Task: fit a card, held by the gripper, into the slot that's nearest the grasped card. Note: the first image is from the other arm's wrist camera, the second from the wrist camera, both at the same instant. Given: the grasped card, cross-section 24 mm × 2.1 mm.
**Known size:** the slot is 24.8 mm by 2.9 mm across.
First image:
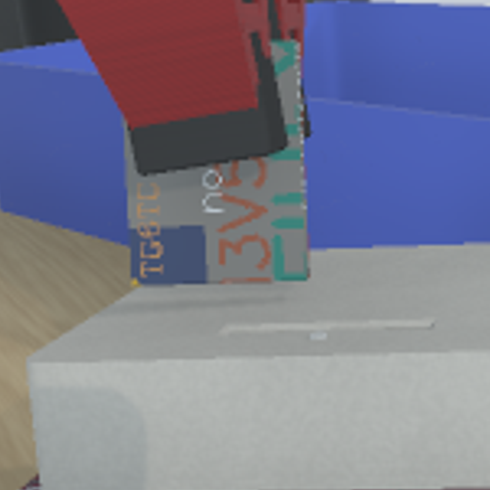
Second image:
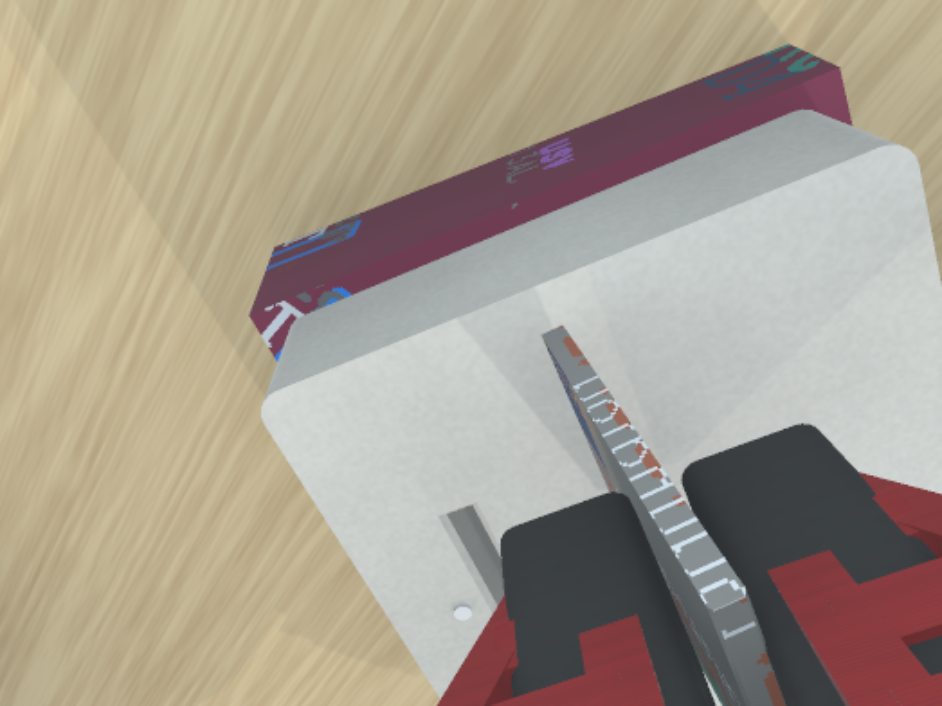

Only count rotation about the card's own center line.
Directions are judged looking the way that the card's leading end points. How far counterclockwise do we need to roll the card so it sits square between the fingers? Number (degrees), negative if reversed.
0

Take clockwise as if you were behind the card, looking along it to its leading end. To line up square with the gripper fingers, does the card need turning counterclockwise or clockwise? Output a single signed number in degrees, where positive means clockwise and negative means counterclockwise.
0
